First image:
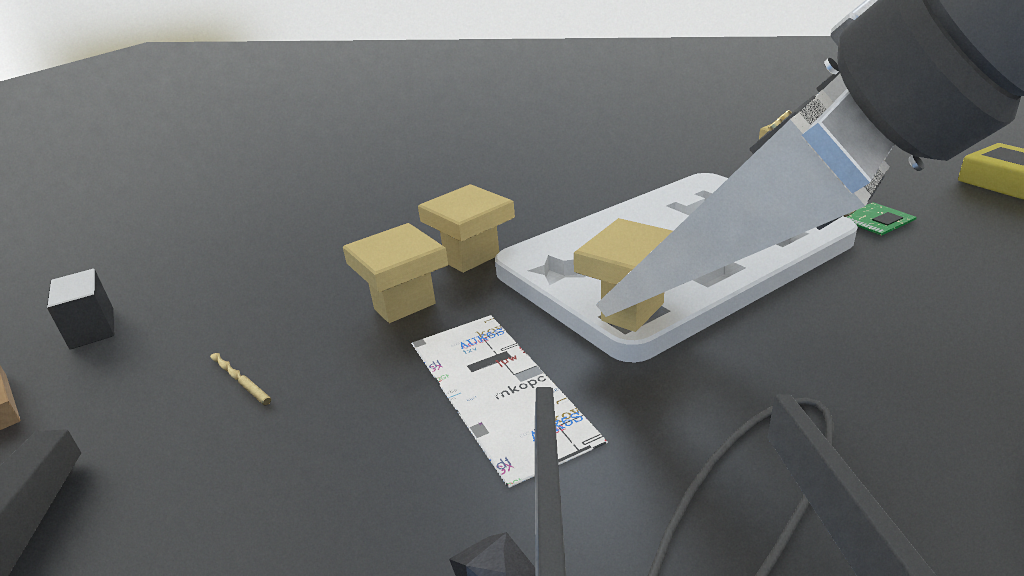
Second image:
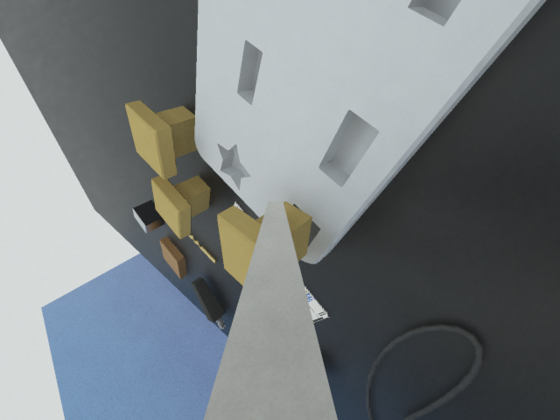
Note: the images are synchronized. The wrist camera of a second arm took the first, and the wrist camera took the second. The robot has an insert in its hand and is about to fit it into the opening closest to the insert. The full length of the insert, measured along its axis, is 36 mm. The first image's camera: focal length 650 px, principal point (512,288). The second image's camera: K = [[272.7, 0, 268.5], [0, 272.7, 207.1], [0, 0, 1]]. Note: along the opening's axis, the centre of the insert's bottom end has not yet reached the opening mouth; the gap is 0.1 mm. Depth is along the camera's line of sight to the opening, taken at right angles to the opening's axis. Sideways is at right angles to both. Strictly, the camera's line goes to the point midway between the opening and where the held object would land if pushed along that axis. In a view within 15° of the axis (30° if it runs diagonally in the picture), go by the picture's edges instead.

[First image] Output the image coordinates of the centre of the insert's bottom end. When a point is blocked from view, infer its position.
(632,311)
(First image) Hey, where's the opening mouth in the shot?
(634,314)
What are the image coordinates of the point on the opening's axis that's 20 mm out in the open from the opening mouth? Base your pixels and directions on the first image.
(634,275)
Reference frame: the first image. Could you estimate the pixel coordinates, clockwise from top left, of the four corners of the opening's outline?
(597,316), (642,295), (671,311), (625,334)
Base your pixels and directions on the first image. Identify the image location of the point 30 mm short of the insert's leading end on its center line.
(634,253)
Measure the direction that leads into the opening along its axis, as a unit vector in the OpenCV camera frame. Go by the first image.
[0.08, 0.85, 0.52]
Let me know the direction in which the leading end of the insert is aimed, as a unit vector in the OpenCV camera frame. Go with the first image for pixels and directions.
[0.08, 0.85, 0.52]
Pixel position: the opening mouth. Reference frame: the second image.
(298,231)
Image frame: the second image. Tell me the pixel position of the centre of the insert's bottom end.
(296,228)
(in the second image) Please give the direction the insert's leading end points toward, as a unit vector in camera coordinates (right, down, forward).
[0.71, -0.44, 0.55]
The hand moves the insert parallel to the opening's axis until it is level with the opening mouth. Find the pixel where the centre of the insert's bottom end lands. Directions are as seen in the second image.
(296,228)
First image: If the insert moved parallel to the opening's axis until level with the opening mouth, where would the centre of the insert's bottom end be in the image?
(632,312)
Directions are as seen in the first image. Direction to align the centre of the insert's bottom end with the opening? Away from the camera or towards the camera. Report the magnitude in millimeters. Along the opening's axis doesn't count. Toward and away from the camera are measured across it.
towards, 2 mm
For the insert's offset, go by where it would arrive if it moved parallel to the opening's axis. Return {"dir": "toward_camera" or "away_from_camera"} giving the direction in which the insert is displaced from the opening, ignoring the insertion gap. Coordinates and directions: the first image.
{"dir": "away_from_camera"}
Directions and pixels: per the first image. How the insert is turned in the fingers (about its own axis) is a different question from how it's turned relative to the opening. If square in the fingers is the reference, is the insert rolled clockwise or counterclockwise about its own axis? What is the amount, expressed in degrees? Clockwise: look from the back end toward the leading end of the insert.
clockwise, 1 degree
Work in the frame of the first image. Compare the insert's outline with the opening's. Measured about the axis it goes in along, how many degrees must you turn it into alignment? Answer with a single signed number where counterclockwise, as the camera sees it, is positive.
-18 degrees
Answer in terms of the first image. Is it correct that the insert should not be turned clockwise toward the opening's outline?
No
